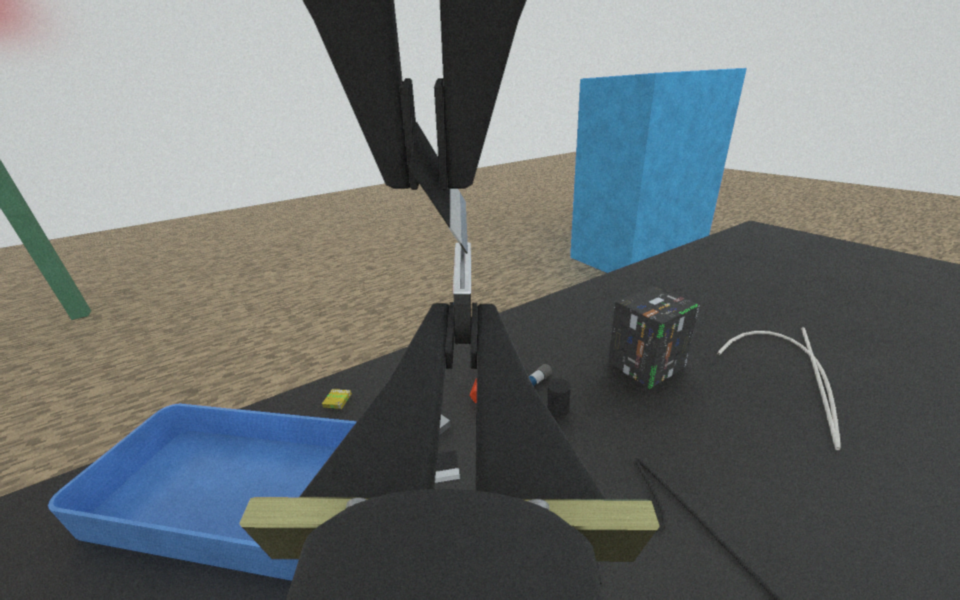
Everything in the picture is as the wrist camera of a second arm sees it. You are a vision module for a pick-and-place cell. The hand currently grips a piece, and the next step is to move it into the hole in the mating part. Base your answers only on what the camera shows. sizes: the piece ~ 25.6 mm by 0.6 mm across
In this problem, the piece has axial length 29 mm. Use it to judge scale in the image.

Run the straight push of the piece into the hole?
Not yet. Tilt the piece's rear end 27 degrees right and 8 degrees farther from the camera, pivoting on its leading end. Shift the piece 1 mm left and 8 mm farther from the camera. Then slide it straight in.
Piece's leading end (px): (465,226)
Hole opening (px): (462,265)
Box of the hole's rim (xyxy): [459, 245, 464, 288]
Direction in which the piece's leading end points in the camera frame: [0.44, 0.60, 0.67]
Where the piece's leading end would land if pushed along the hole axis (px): (466,278)
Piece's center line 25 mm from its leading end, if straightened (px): (464,140)
